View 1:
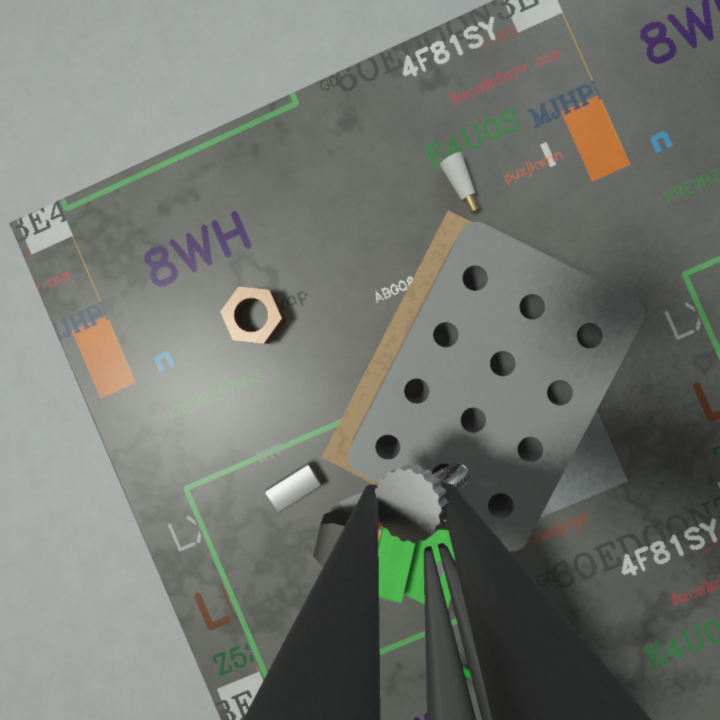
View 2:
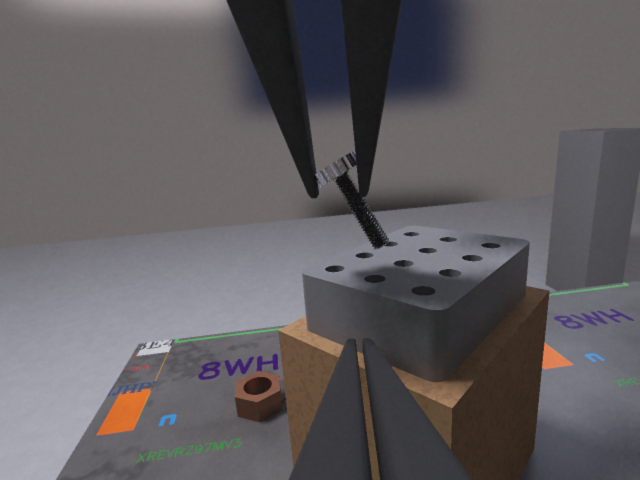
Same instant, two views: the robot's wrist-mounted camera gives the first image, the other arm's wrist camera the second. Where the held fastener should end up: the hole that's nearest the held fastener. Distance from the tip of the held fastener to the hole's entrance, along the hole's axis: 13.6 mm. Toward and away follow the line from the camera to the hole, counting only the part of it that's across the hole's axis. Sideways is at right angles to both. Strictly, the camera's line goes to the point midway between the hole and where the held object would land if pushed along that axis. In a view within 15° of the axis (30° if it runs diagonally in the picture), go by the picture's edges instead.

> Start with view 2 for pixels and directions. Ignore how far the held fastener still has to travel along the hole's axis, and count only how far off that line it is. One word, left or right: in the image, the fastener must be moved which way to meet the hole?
left
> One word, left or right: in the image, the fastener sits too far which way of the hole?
right
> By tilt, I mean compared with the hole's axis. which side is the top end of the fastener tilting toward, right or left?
left
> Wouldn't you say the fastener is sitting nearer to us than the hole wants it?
No
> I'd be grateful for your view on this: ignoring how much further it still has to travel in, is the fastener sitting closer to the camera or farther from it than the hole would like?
farther
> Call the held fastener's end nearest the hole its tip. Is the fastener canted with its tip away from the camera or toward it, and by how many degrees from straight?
Tip toward the camera, 4°
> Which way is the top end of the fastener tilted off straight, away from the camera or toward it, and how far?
Away from the camera, 4 degrees
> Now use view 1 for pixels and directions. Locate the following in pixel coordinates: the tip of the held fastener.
(458, 474)
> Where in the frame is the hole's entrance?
(444, 476)
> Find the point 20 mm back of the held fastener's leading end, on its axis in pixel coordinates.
(434, 488)
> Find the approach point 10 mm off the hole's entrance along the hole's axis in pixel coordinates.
(448, 483)
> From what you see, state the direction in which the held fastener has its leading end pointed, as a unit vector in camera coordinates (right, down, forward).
[0.51, 0.00, 0.86]
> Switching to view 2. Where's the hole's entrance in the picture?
(374, 278)
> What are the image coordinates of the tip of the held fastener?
(382, 245)
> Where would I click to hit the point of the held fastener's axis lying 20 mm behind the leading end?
(357, 204)
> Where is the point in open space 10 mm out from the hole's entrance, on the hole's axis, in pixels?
(374, 256)
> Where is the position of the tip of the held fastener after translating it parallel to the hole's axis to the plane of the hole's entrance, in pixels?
(382, 275)
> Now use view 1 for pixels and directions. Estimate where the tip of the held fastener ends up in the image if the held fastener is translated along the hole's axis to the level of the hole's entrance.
(452, 465)
